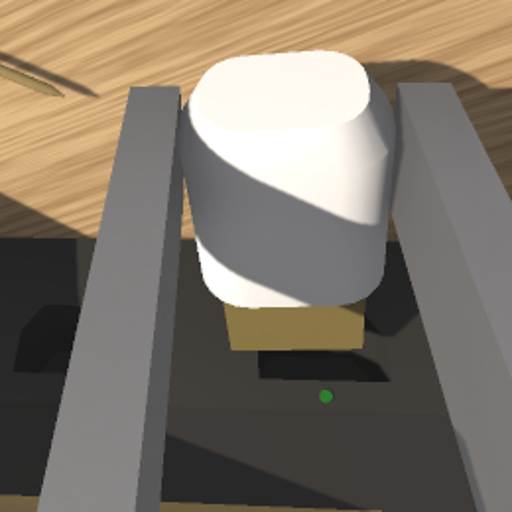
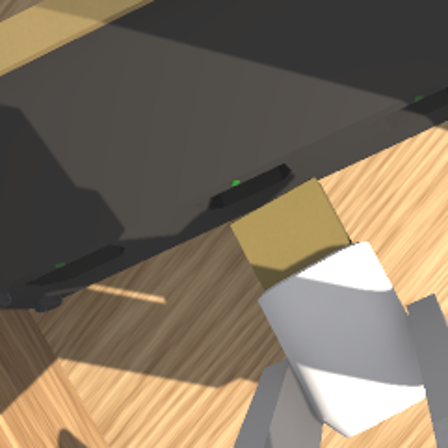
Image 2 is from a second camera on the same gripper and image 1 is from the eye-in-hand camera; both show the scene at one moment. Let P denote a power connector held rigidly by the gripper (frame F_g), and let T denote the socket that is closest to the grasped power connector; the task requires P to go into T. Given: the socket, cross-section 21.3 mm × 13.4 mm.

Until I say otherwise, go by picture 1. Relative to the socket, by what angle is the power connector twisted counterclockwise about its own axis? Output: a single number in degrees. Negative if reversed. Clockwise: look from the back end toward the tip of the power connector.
0
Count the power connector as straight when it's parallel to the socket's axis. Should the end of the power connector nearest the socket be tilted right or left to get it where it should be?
left
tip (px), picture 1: x=293, y=316
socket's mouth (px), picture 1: x=321, y=344
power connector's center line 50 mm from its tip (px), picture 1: x=282, y=101
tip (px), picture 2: x=278, y=204
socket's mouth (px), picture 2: x=246, y=189
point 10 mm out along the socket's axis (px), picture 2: x=264, y=230
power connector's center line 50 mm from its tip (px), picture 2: x=385, y=406
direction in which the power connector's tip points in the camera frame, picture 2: [-0.47, -0.88, 0.10]
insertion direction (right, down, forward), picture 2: [-0.40, -0.91, 0.09]
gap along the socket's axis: 5.6 mm
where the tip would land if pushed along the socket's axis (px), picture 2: x=268, y=181
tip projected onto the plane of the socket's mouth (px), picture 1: x=292, y=333
